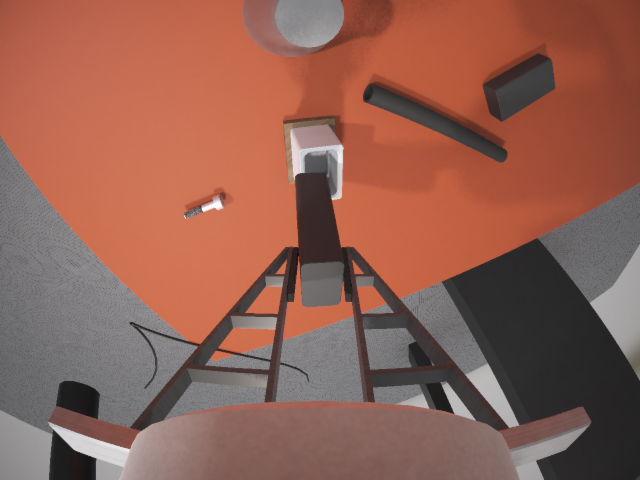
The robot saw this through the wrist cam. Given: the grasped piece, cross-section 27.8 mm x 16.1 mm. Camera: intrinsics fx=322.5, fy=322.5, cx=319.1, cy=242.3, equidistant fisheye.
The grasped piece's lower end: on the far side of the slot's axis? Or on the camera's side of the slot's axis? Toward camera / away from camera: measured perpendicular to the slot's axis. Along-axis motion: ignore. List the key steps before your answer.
Leading end at (311, 195), slot at (322, 175)
Gap along the axis ≈ 9.6 mm
Pushed straight in, it lands at (307, 185)
Its miss has a component of 2.8 px away from the camera
Scale that way ≈ 1.52 px/mm
Offset = 2.8 / 1.52 = 1.8 mm
So: Far side

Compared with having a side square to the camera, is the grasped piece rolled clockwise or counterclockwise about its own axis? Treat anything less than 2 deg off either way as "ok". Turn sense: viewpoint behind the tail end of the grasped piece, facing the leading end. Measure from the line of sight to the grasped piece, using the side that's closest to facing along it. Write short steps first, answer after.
Across its leading end, its midline runs from (295, 195) to (326, 194)
Square to the camera, that would run from (295, 197) to (326, 193)
So it's rolled about 5° clockwise
So: Clockwise

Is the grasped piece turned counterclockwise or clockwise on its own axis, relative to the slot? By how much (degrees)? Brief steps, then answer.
Across its leading end, its midline runs from (295, 195) to (326, 194)
Matched to the slot, that would run from (295, 196) to (326, 194)
So it's rolled about 2° clockwise
So: 2 deg clockwise

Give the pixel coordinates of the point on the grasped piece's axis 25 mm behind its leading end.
(314, 227)

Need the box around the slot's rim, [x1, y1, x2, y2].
[304, 149, 338, 200]

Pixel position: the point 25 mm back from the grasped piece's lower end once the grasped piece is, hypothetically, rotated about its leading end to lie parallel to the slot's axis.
(322, 225)

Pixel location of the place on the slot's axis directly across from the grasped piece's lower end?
(326, 185)
